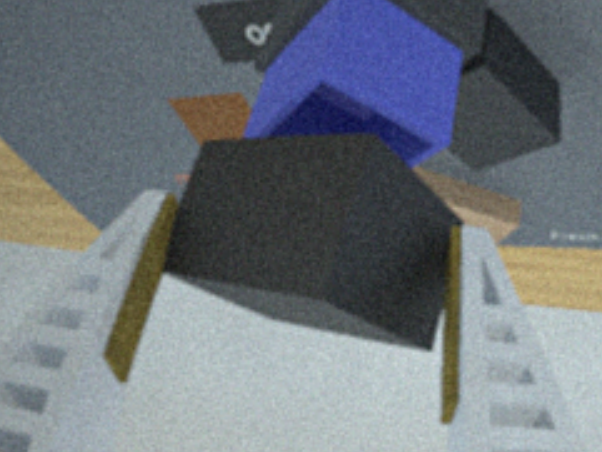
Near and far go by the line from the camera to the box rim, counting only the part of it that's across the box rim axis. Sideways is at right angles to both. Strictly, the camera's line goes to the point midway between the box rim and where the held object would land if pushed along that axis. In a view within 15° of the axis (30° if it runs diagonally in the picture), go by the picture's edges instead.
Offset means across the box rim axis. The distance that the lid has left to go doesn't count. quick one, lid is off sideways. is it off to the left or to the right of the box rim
to the right
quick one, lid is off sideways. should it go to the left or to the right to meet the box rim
to the left
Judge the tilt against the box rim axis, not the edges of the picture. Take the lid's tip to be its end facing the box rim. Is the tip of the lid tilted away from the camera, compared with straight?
No
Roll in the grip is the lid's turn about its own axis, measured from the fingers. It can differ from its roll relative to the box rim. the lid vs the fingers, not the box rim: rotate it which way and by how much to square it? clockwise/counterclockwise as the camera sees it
clockwise, 33°
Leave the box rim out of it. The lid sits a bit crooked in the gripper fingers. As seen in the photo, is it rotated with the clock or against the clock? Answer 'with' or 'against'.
against
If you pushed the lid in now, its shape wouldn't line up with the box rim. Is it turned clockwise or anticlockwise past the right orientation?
It's turned clockwise past it.
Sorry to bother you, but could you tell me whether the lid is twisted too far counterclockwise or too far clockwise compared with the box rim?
Clockwise
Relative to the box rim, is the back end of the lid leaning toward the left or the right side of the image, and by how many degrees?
Toward the left side, 6 degrees
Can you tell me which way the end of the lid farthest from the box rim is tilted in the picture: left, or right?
Left
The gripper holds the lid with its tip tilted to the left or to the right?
The tip is tilted to the right.
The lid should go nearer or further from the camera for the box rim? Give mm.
Further, 2 mm.
